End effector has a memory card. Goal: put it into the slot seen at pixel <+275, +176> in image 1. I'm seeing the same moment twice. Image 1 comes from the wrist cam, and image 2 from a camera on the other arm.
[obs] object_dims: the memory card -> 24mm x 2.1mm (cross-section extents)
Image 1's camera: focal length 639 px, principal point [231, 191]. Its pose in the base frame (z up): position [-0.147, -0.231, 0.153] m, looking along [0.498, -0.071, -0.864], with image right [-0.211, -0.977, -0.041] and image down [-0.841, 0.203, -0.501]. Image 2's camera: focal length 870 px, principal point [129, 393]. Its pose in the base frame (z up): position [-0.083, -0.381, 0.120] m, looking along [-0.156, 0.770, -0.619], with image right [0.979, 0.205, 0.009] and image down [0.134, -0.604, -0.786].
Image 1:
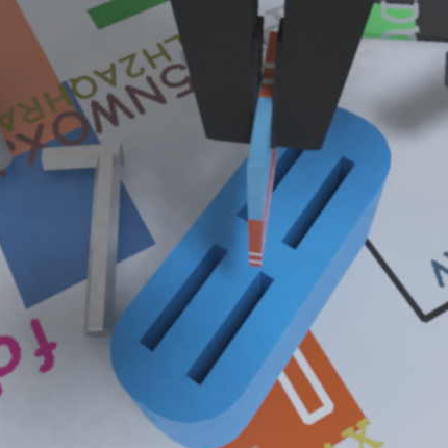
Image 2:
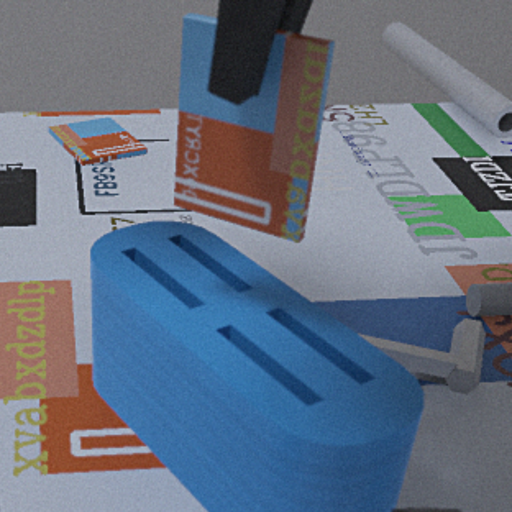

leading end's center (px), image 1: [263, 206]
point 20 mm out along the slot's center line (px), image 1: [277, 122]
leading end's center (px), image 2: [236, 222]
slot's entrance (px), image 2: [317, 343]
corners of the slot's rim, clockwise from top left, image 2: [264, 312], [279, 307], [376, 378], [360, 384]
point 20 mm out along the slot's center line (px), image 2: [335, 241]
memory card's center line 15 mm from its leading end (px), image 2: [245, 137]
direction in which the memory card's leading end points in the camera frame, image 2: [-0.02, 0.78, 0.63]
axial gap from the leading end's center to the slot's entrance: 18.3 mm
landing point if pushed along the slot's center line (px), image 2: [228, 312]
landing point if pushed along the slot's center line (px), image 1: [263, 249]
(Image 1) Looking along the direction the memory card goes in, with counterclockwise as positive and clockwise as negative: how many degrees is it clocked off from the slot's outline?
26°
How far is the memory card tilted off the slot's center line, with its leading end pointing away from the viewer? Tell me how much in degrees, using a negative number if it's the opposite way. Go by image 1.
-1
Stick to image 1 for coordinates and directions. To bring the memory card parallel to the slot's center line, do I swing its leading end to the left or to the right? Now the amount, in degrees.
0°
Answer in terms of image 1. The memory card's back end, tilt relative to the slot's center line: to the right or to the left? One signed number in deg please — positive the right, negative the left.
0
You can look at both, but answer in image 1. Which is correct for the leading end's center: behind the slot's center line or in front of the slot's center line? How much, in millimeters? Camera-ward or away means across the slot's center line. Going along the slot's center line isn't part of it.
17.7 mm in front
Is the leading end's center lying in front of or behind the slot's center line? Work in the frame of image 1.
in front
